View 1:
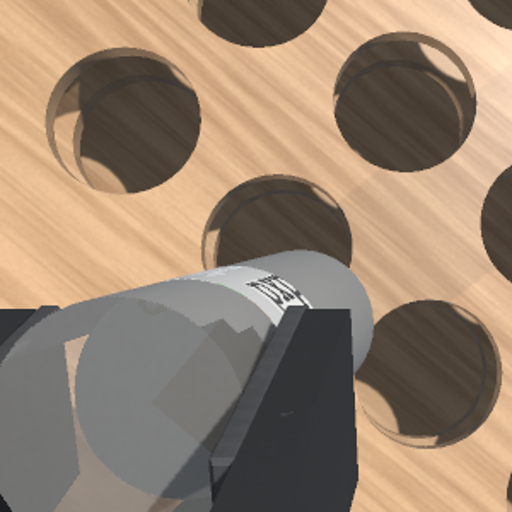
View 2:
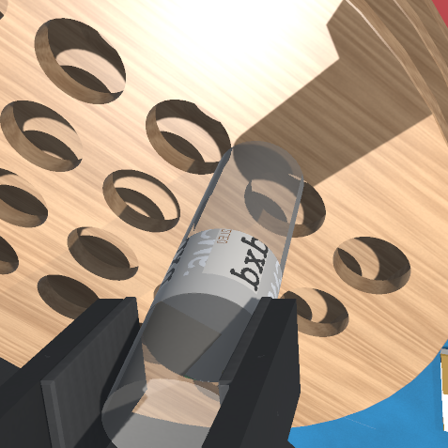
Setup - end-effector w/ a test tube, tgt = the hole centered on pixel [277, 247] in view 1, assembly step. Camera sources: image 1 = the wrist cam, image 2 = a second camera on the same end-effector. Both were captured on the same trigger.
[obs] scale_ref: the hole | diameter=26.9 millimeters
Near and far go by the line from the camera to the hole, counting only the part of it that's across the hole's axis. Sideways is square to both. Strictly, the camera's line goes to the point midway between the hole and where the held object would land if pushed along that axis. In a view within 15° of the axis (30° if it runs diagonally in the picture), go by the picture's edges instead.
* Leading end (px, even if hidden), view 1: (300, 323)
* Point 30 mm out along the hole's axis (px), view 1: (268, 233)
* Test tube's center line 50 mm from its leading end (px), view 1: (228, 364)
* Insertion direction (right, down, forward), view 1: [-0.17, 0.14, 0.98]
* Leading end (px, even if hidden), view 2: (261, 178)
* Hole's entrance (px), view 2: (284, 205)
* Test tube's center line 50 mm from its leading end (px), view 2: (225, 281)
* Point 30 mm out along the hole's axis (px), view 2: (254, 271)
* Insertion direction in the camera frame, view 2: [0.17, -0.64, 0.75]
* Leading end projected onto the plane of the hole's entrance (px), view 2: (265, 170)
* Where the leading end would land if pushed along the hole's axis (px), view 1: (301, 323)
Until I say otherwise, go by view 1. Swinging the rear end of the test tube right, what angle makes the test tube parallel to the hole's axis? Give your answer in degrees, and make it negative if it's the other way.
+9.4
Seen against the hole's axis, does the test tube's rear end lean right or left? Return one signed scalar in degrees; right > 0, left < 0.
-9.4
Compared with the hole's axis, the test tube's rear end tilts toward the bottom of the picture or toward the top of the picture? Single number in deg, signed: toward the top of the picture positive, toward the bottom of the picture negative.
-7.1
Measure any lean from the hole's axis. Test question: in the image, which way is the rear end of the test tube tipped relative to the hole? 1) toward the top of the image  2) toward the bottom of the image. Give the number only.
2
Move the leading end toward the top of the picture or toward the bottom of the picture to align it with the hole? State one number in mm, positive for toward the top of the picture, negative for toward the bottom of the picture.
+14
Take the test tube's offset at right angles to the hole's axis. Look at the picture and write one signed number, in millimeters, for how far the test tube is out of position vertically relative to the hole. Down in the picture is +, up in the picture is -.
+14 mm
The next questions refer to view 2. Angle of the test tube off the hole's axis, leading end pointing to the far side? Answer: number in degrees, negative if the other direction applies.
+10.7
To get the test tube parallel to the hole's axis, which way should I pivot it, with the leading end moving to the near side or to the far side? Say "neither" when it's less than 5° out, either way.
Near side
